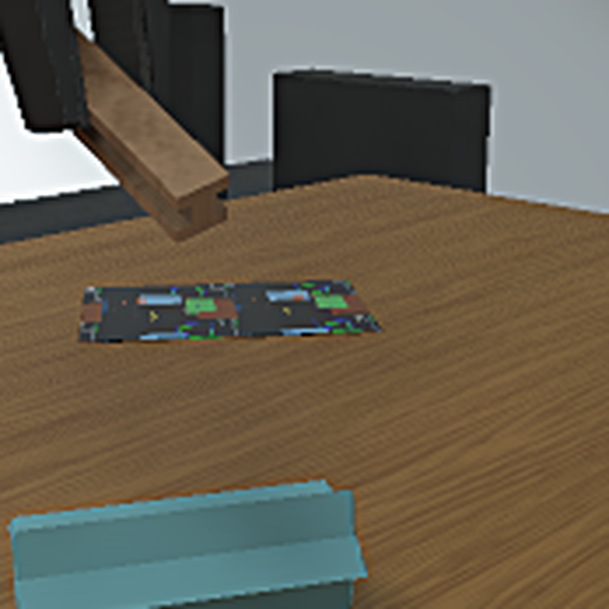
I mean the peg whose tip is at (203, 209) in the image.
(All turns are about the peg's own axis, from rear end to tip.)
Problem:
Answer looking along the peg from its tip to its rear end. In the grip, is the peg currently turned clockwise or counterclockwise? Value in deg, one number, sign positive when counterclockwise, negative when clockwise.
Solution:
17
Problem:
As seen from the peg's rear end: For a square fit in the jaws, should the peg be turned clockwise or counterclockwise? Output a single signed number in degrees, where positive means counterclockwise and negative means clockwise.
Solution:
17
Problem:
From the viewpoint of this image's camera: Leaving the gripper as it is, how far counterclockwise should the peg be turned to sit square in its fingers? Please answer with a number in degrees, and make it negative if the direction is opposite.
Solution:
-17
